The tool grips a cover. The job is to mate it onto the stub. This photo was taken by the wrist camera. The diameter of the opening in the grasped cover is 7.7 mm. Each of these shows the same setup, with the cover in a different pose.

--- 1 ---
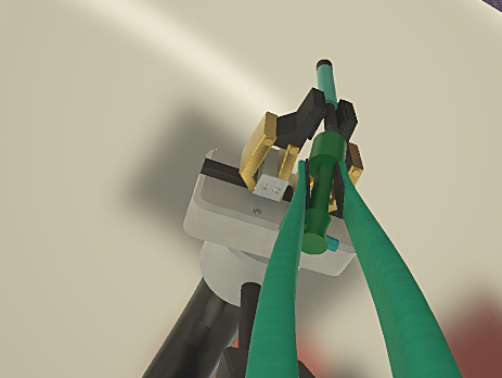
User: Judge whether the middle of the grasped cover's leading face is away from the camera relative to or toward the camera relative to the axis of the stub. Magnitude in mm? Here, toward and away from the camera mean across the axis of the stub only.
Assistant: Away, 0.4 mm

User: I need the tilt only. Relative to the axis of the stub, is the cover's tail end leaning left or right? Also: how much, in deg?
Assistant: Left, 10°

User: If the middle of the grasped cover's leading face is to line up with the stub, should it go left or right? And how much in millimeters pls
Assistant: Right, 1.6 mm

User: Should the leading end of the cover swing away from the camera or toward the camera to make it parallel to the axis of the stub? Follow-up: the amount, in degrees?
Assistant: Toward, 2°
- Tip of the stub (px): (331, 131)
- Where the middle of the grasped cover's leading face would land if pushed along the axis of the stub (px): (328, 132)

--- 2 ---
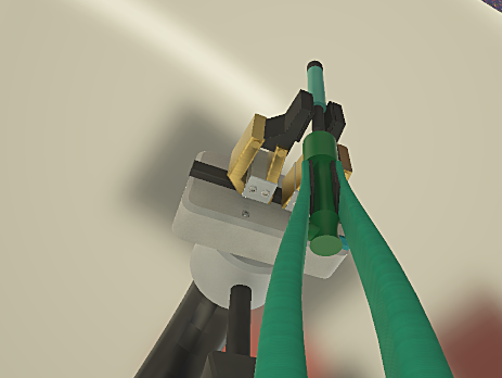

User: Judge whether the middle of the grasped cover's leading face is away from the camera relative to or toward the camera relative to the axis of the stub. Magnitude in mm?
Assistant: 0.0 mm

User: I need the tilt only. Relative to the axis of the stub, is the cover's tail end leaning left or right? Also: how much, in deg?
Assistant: 0°

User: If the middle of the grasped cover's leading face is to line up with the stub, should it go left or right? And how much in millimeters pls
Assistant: 0.0 mm

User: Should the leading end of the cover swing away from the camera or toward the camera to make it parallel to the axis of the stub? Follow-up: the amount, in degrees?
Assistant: 0°
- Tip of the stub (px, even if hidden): (318, 133)
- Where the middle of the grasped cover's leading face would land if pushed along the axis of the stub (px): (318, 133)

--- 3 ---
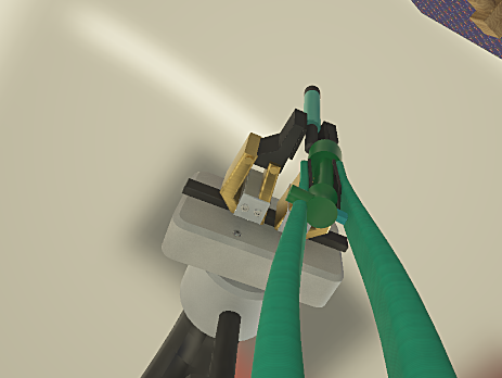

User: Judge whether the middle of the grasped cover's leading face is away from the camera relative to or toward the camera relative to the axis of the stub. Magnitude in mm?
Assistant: Away, 0.6 mm

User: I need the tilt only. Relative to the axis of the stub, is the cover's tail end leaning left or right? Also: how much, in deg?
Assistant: Left, 3°

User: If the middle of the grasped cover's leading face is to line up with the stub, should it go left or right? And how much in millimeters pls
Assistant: Left, 7.3 mm

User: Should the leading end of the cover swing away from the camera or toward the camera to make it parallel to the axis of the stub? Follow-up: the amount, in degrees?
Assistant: Toward, 13°
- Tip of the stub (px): (311, 150)
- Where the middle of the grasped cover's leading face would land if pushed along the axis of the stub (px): (325, 151)

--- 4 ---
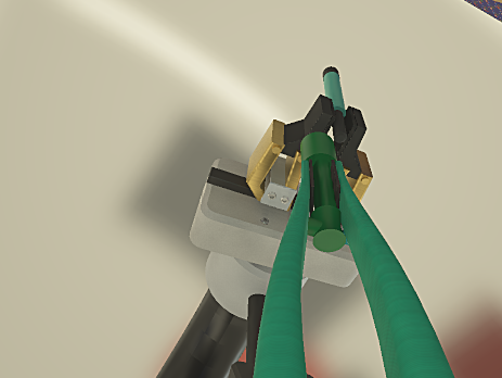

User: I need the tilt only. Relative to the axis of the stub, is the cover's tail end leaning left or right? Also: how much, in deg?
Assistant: Right, 2°

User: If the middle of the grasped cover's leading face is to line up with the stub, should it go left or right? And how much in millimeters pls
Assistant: Right, 12.3 mm

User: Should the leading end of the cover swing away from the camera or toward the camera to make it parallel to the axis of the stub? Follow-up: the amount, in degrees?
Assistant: Toward, 2°
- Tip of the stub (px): (340, 138)
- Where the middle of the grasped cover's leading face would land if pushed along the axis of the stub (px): (316, 139)

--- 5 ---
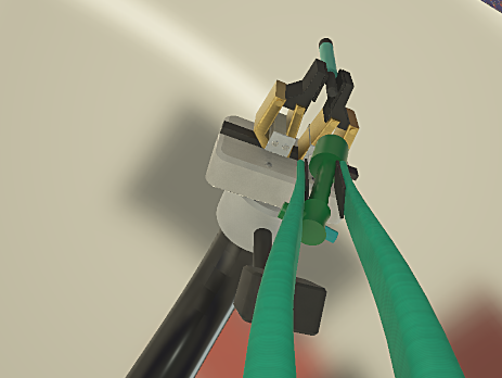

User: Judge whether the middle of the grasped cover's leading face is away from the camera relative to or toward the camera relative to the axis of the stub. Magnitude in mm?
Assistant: Toward, 0.7 mm

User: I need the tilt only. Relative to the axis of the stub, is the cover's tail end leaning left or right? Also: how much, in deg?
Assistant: Left, 10°

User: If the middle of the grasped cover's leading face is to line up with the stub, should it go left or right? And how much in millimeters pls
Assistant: Right, 3.7 mm

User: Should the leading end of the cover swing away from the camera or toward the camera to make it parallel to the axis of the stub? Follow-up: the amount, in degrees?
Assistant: Toward, 9°
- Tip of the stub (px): (332, 93)
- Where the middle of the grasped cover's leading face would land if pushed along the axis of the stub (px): (326, 92)

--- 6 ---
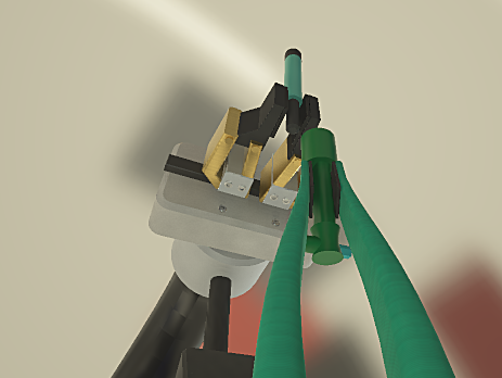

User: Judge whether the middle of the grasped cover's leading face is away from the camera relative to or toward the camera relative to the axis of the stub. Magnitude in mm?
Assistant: Away, 0.7 mm

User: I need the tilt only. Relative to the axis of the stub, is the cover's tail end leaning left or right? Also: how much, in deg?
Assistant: Right, 1°

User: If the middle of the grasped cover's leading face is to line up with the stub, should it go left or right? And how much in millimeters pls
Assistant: Left, 12.6 mm

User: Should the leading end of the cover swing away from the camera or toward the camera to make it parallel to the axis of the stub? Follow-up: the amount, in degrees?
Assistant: Away, 6°
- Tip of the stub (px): (292, 130)
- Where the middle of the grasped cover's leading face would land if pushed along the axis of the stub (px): (317, 130)

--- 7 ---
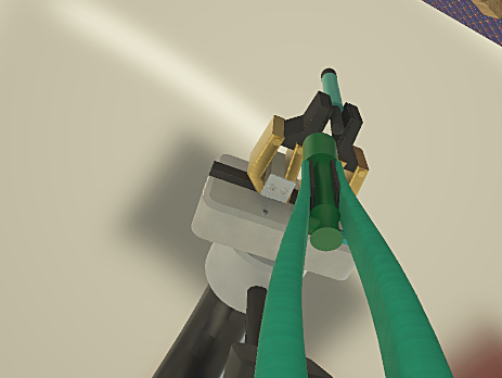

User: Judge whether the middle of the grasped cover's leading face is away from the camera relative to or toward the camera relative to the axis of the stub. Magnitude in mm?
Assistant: Toward, 2.0 mm

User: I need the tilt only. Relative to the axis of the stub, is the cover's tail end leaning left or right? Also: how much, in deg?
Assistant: 0°

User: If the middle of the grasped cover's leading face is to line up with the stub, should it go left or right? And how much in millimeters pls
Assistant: Right, 10.7 mm

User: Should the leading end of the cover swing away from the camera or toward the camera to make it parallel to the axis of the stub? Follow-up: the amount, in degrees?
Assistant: 0°
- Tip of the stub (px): (337, 130)
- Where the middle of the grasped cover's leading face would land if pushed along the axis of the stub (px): (318, 129)

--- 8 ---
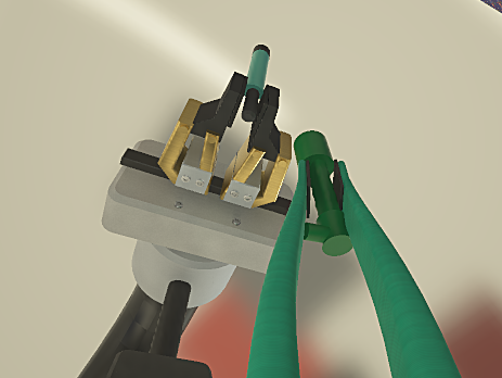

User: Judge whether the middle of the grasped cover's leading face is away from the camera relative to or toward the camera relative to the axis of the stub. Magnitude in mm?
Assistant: Away, 10.9 mm

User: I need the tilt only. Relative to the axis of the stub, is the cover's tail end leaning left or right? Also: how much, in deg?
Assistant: Right, 9°

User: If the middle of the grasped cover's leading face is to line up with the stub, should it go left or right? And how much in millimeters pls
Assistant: Left, 32.0 mm
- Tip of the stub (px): (247, 117)
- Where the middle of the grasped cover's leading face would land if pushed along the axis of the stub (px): (309, 140)
